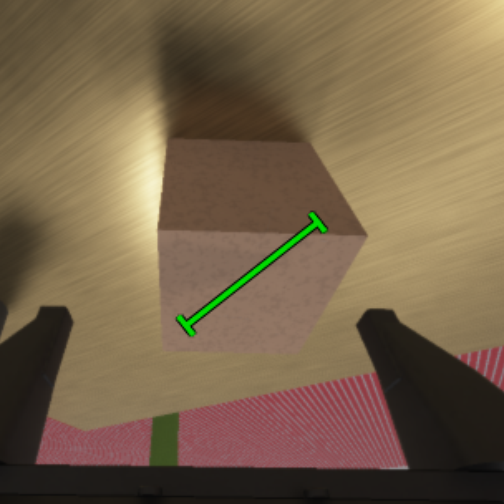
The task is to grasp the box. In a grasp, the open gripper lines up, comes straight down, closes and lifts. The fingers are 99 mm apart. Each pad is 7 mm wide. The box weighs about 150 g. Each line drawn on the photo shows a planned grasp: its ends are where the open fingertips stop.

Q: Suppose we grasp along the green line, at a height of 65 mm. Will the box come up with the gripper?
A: No.
